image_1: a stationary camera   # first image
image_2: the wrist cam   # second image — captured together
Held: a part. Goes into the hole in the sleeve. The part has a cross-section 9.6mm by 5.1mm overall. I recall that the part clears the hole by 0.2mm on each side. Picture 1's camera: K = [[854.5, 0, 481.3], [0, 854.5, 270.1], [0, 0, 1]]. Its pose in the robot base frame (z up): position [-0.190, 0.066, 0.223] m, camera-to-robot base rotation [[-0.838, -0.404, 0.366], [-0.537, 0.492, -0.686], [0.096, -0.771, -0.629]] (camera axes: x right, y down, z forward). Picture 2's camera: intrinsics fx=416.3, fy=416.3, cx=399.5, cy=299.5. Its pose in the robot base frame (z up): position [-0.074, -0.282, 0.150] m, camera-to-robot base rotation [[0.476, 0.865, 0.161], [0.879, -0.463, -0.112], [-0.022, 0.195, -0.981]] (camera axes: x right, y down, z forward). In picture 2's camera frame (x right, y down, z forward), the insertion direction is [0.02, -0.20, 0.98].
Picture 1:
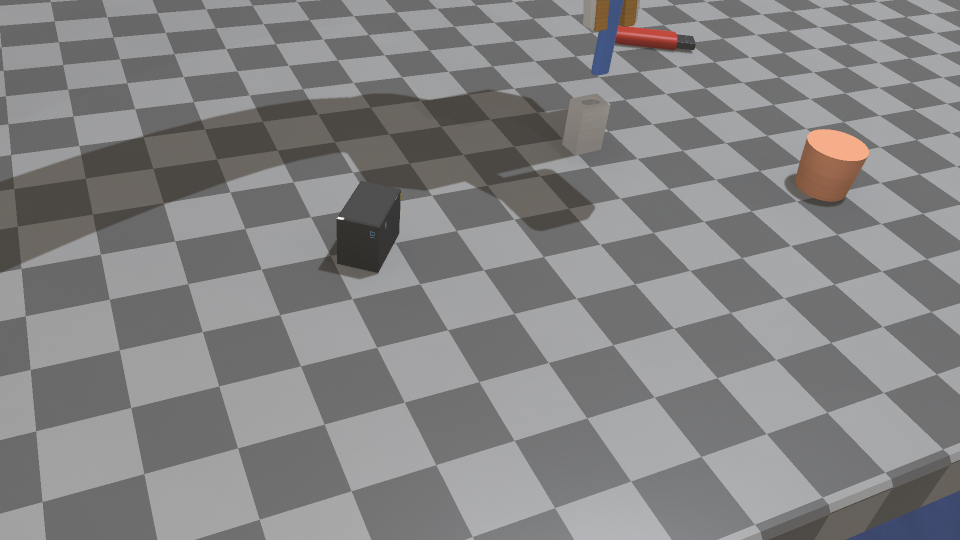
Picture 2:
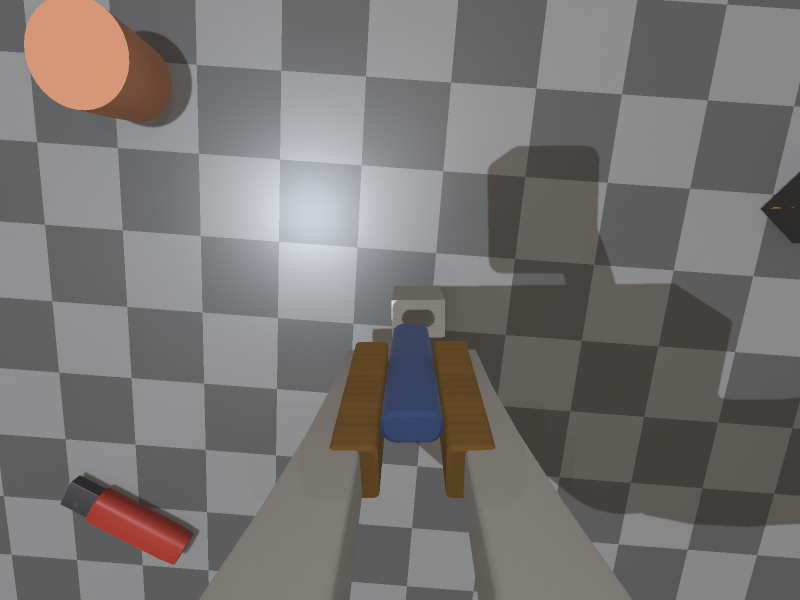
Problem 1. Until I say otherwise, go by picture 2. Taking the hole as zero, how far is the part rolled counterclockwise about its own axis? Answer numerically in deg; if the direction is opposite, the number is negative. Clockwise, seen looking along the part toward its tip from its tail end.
0
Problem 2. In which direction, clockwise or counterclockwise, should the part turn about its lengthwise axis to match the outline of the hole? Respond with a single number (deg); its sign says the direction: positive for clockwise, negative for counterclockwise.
0
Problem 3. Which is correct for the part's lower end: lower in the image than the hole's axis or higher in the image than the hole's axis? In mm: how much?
0 mm
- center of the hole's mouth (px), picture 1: [590, 101]
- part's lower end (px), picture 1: [599, 73]
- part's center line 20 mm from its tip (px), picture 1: [607, 34]
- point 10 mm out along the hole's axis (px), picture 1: [594, 83]
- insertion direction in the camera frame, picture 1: [-0.10, 0.77, 0.63]
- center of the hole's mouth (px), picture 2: [418, 318]
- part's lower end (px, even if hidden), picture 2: [410, 332]
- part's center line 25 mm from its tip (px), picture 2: [411, 364]
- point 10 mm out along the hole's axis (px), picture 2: [418, 327]
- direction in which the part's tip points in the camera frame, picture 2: [0.02, -0.20, 0.98]
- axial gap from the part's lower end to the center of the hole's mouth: 15 mm
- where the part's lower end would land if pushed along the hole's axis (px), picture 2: [410, 319]
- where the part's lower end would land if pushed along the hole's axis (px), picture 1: [594, 100]
